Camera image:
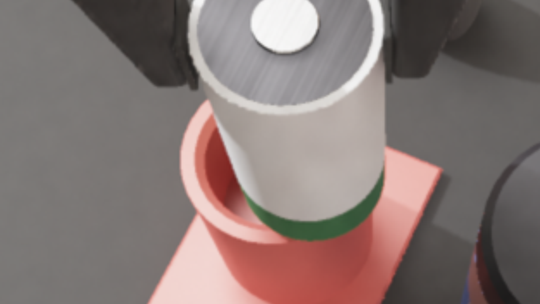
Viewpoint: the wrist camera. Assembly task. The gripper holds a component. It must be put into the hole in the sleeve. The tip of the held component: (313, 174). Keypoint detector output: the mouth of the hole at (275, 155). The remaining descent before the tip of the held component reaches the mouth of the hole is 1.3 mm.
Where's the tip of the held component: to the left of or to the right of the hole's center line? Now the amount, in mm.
right, 7.6 mm
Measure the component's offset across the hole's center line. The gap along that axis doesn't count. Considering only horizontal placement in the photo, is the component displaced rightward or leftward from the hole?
It's displaced rightward.
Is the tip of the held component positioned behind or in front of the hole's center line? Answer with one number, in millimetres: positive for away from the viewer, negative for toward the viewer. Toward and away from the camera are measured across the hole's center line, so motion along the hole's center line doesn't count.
-7.4
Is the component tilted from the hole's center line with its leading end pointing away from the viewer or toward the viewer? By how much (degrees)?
0°
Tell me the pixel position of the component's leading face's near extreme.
(329, 240)
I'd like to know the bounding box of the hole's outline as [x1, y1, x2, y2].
[203, 90, 347, 222]
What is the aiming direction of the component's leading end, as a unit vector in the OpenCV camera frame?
[-0.01, 0.31, 0.95]
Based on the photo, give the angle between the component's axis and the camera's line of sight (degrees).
24°
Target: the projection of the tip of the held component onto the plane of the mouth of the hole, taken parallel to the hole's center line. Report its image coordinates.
(314, 176)
